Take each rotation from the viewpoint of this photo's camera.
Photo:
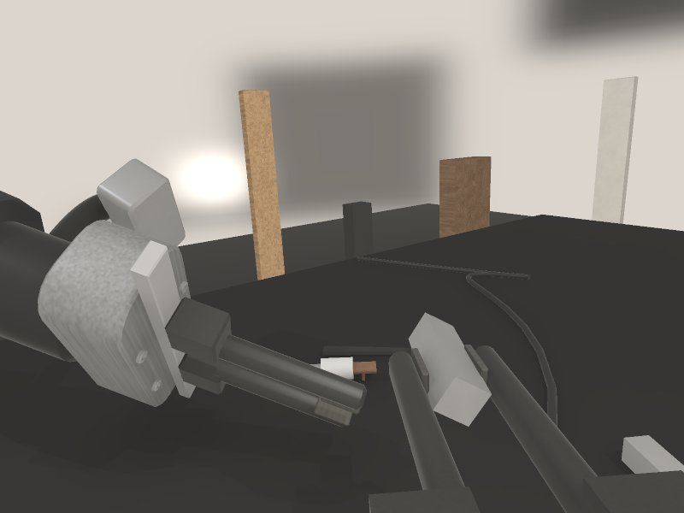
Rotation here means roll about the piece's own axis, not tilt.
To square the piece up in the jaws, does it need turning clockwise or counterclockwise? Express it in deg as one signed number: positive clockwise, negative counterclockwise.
-31
